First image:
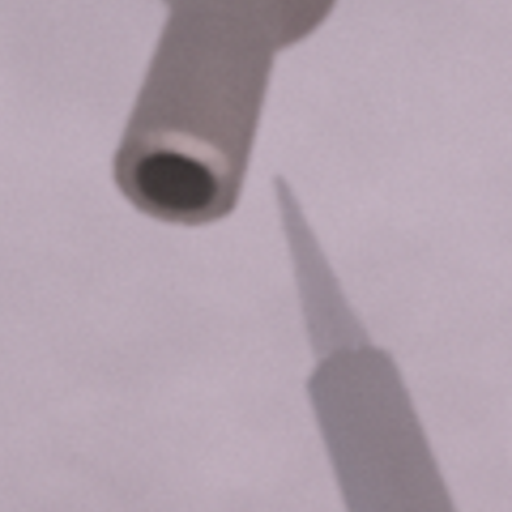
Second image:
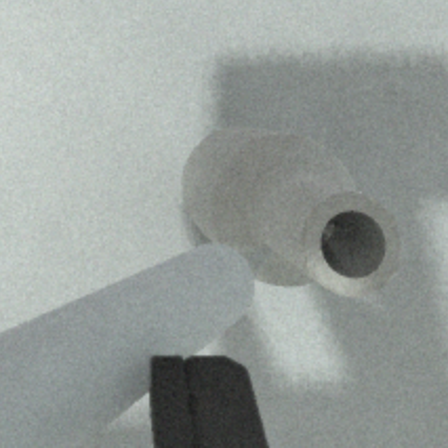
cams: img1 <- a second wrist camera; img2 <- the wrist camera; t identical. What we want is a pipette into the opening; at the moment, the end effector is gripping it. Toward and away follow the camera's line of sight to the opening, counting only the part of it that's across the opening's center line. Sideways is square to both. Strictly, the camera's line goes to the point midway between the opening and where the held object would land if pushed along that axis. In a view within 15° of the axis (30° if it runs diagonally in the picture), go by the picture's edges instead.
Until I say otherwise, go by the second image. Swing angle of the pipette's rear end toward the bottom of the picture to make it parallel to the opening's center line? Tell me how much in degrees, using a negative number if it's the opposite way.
1
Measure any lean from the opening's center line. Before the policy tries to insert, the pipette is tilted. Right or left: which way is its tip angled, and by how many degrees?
Right, 21 degrees
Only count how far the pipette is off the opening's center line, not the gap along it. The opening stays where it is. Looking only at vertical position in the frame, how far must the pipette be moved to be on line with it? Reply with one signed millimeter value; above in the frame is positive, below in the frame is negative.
+0.8 mm
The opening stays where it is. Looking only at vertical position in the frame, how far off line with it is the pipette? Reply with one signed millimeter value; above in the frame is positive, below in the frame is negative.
-0.8 mm
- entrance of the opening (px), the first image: [176, 182]
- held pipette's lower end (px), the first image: [278, 178]
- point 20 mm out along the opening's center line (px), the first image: [128, 333]
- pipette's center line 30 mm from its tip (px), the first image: [362, 406]
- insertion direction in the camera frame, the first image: [0.00, -0.74, 0.67]
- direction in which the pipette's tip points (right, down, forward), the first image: [-0.37, -0.70, 0.62]
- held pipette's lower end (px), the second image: [268, 251]
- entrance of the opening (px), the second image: [353, 244]
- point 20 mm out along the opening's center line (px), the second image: [403, 270]
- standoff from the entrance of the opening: 0.3 mm
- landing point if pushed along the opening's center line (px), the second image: [268, 251]
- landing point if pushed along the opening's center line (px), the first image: [279, 176]
